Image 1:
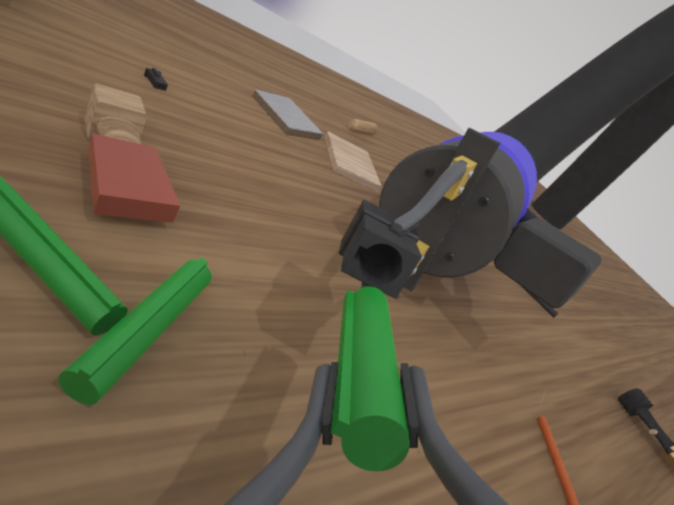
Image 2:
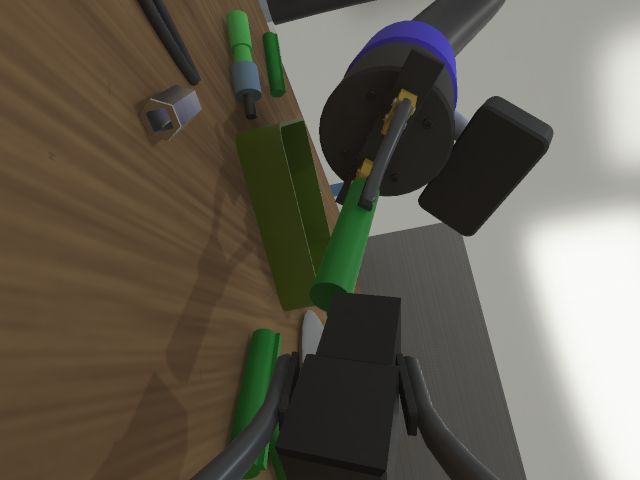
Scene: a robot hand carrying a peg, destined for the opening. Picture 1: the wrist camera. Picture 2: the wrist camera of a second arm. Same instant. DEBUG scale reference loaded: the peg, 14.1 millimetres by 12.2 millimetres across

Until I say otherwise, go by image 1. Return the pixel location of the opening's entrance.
(380, 264)
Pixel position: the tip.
(368, 304)
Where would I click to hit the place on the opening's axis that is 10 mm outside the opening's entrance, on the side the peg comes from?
(382, 274)
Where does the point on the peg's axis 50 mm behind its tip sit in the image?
(373, 404)
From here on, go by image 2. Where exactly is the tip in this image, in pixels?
(329, 298)
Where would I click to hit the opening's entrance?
(369, 321)
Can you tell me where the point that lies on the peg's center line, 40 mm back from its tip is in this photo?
(355, 220)
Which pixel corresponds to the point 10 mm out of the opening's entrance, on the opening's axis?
(375, 295)
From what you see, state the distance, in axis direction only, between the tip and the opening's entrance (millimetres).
5 mm
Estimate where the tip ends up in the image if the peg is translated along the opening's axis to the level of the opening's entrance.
(325, 311)
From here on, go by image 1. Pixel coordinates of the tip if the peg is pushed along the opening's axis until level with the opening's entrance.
(368, 297)
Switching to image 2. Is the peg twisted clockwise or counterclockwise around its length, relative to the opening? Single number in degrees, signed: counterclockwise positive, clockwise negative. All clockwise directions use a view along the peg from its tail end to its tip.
1.9
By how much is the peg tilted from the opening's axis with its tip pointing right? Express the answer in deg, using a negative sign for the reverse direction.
0.2
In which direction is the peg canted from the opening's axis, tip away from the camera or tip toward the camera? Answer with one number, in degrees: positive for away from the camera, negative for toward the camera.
0.8
